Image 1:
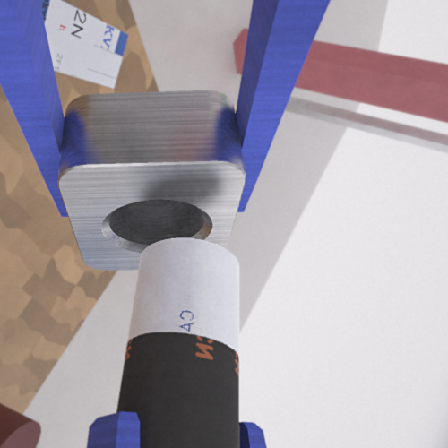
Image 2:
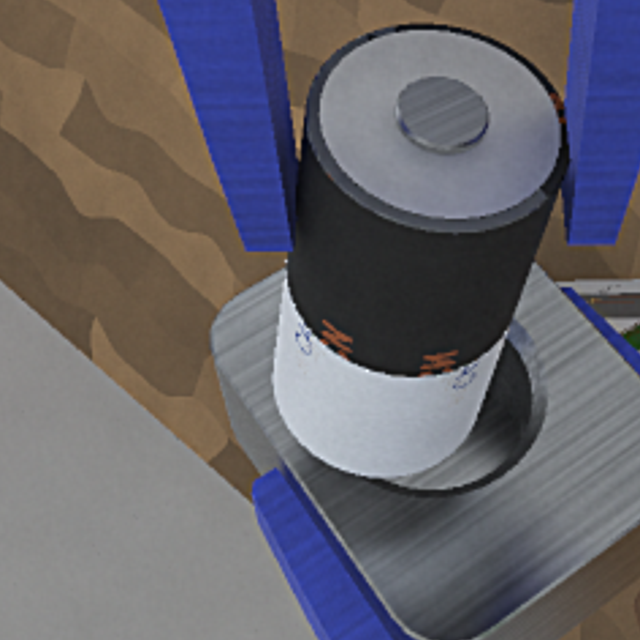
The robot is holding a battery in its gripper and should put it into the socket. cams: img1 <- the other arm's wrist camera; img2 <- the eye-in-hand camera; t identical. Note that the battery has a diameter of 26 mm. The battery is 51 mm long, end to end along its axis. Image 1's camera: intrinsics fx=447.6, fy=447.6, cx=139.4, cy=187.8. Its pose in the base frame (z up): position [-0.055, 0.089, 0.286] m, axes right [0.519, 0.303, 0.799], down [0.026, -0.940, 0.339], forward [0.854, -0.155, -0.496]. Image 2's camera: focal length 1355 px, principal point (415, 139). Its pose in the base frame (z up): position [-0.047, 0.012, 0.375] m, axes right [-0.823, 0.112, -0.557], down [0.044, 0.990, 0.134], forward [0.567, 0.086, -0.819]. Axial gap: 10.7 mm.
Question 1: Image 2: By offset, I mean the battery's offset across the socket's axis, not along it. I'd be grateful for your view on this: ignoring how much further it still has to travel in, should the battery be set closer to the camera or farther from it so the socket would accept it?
farther
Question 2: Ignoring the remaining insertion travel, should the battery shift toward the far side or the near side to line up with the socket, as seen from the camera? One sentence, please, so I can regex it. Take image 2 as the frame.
It should shift toward the far side.
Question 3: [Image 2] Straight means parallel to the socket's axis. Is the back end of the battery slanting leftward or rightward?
It slants rightward.
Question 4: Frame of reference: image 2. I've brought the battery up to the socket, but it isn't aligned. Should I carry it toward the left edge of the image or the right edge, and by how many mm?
The right edge, 6.8 mm
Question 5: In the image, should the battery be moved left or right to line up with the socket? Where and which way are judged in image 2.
Right
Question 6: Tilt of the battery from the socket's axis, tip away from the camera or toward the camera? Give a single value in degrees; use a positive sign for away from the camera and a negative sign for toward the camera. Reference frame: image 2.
0
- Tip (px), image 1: (188, 263)
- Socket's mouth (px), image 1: (156, 229)
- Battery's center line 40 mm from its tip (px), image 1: (175, 431)
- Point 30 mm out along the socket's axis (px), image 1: (160, 338)
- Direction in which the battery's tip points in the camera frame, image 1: [0.14, -0.78, 0.62]
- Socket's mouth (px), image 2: (431, 387)
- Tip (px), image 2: (377, 380)
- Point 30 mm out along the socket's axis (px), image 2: (428, 258)
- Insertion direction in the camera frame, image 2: [0.02, 0.63, 0.78]
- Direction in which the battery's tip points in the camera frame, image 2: [-0.14, 0.63, 0.76]
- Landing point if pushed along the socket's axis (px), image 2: (381, 421)
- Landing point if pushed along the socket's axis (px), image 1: (186, 228)
